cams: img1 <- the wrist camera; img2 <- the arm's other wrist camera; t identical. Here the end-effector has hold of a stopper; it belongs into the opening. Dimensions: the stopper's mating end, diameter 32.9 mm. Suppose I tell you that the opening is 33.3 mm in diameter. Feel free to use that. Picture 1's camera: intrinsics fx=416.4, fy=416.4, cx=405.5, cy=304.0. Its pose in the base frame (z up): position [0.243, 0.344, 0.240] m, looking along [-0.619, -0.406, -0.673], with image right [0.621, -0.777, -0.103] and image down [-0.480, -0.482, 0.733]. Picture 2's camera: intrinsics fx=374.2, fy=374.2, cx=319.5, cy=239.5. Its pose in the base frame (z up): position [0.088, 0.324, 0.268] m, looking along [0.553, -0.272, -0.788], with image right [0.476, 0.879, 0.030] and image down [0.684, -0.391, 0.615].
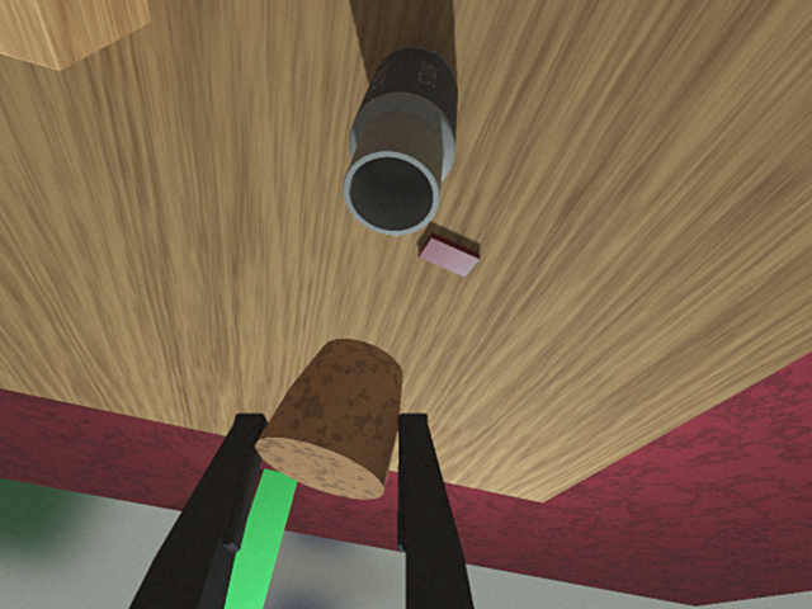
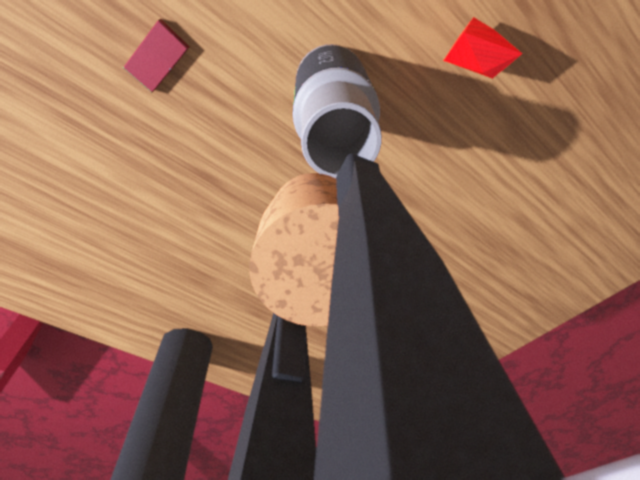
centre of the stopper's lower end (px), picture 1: [361, 365]
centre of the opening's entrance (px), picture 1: [390, 196]
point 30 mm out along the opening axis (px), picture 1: [379, 245]
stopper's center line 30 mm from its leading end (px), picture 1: [323, 459]
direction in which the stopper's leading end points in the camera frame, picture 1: [0.26, -0.72, 0.64]
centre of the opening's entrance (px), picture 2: [341, 143]
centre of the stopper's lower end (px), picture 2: [314, 213]
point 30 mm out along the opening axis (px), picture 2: [347, 173]
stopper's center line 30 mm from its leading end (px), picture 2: [321, 263]
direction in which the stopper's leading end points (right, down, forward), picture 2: [-0.08, -0.48, 0.87]
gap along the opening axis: 68.7 mm
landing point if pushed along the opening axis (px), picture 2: [311, 130]
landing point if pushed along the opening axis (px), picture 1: [390, 229]
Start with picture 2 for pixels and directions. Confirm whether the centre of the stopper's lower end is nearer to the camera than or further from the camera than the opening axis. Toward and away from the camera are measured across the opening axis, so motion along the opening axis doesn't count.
nearer
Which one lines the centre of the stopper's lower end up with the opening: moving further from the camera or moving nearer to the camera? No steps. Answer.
further
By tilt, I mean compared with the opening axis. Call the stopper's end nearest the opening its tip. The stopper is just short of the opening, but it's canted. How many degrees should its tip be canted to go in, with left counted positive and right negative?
-4°
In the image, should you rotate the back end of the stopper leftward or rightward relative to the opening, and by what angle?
Leftward, 4°
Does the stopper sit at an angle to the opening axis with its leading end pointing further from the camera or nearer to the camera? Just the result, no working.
further
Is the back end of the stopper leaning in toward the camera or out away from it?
toward
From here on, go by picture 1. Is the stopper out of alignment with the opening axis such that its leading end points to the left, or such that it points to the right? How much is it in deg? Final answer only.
right, 9°
